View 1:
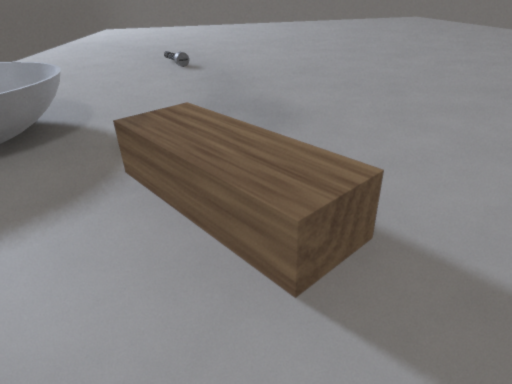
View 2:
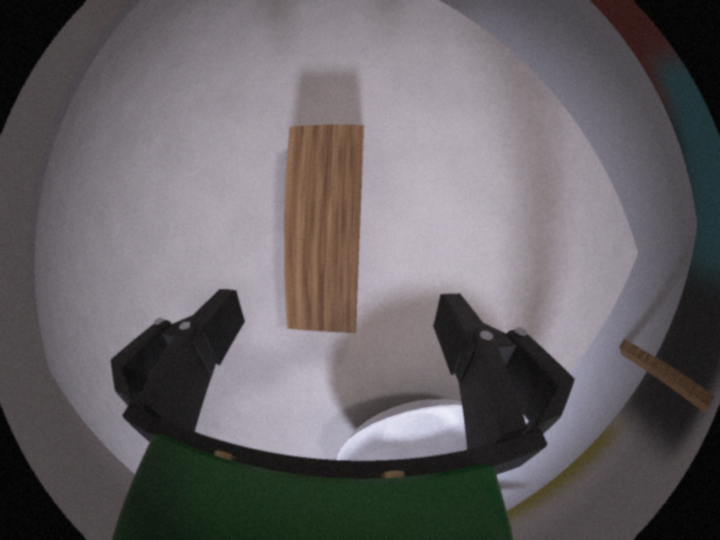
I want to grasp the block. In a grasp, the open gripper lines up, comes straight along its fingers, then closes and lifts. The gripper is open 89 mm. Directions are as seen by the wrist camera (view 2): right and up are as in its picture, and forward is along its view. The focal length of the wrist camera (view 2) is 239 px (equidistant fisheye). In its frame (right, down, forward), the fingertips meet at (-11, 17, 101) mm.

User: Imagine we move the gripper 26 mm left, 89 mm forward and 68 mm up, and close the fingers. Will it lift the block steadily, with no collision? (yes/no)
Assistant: yes
